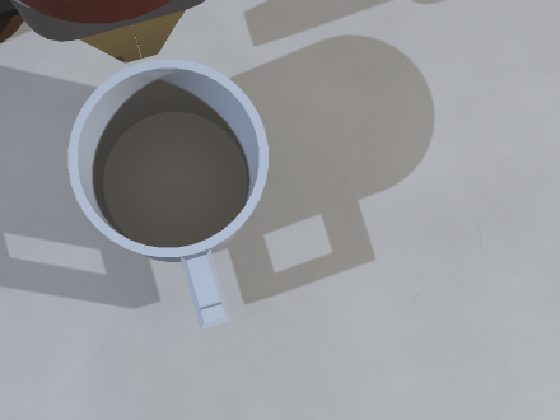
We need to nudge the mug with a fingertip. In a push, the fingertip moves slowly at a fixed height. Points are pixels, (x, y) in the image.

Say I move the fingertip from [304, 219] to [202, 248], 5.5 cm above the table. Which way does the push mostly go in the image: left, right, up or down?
left

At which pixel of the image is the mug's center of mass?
[176, 187]

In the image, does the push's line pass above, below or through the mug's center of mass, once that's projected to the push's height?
Below it

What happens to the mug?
It slides, and turns clockwise by about 30° (seen from above).
